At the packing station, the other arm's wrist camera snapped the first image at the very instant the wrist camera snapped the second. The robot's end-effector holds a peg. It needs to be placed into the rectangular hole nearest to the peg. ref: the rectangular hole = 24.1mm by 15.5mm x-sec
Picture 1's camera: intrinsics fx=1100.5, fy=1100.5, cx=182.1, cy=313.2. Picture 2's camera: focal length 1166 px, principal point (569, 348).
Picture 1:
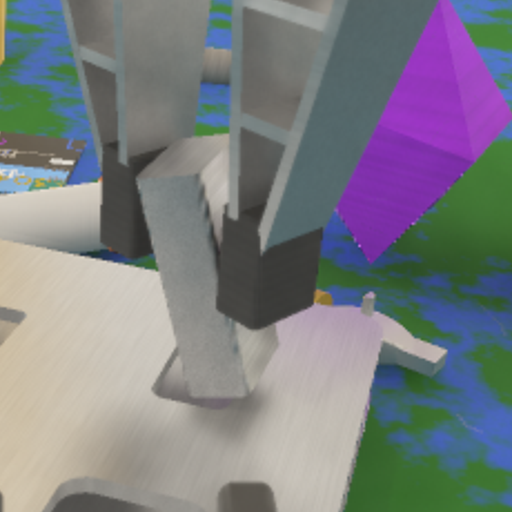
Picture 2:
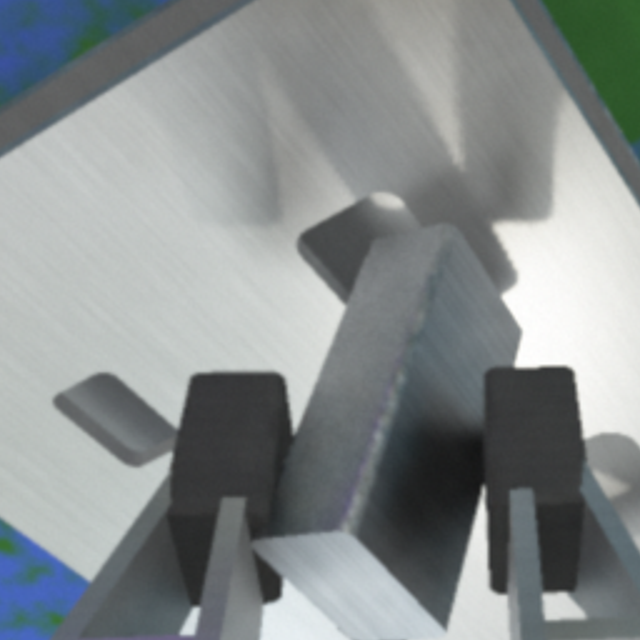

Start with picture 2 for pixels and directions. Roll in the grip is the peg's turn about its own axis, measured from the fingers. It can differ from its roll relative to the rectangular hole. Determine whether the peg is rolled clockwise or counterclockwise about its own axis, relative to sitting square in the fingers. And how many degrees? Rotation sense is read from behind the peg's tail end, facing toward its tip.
Counterclockwise, 28°

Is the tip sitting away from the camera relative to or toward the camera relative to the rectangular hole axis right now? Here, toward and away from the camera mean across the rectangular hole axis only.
Toward

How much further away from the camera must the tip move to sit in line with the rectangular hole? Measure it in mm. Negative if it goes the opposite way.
1.5

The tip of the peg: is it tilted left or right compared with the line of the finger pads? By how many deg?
Right, 14°

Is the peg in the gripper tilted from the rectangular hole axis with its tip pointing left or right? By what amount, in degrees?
Right, 14°

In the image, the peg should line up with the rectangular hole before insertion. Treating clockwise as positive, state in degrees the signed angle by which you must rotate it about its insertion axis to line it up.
-5°

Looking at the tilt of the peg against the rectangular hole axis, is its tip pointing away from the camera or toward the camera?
Toward

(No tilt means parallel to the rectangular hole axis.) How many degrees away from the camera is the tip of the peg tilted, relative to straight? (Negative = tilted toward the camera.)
-11°
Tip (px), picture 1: (235, 368)
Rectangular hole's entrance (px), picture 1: (202, 372)
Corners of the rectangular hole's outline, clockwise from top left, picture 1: (181, 336), (253, 351), (225, 412), (147, 394)
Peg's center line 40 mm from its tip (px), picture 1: (191, 174)
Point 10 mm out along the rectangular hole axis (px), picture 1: (207, 328)
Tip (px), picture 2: (449, 290)
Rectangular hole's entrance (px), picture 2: (392, 278)
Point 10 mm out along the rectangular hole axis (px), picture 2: (390, 326)
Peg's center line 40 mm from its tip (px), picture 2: (361, 561)
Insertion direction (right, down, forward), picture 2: [-0.09, -0.64, 0.76]
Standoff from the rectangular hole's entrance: 4.3 mm
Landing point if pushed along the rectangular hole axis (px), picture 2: (448, 270)
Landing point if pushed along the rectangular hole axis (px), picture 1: (232, 387)

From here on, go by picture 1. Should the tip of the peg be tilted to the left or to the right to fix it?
The tip should be tilted to the left.
